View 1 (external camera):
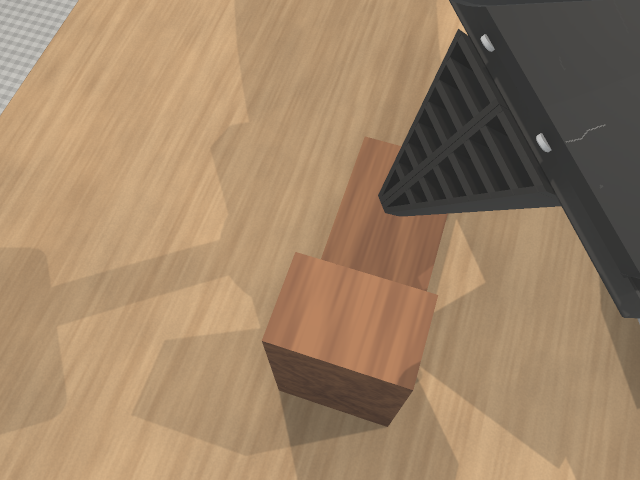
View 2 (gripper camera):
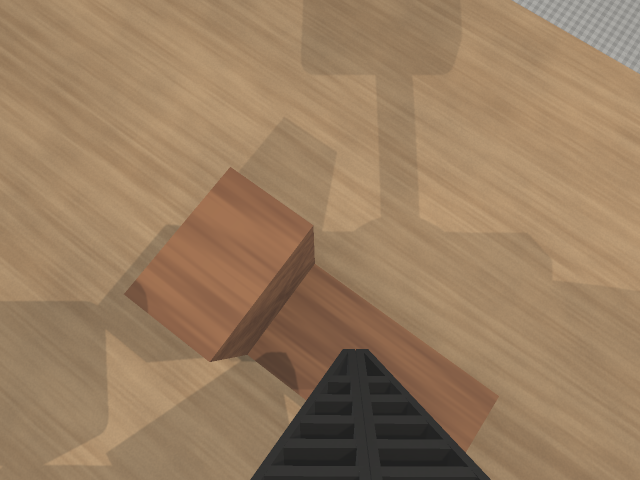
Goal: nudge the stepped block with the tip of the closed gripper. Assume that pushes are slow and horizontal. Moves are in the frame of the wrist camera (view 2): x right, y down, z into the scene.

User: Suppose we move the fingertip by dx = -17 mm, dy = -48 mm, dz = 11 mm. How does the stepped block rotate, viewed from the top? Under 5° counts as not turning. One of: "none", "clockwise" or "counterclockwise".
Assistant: counterclockwise

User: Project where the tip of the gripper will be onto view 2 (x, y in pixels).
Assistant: (294, 190)

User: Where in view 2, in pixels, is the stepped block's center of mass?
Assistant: (293, 316)
